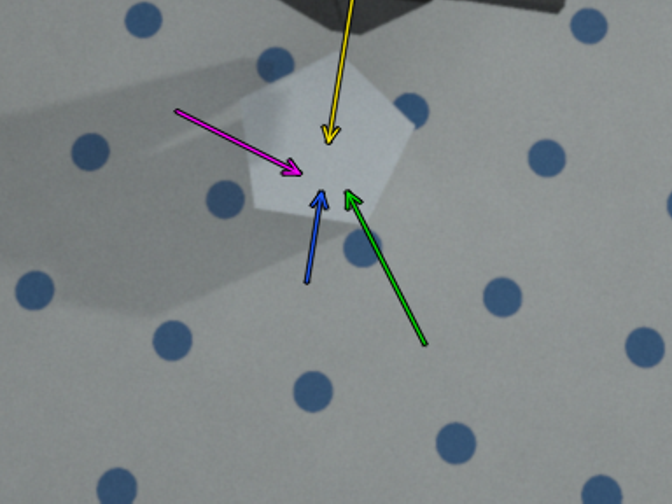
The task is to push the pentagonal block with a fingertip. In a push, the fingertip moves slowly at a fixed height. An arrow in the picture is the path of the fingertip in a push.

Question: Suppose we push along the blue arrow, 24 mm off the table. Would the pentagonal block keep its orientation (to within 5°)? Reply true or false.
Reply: true
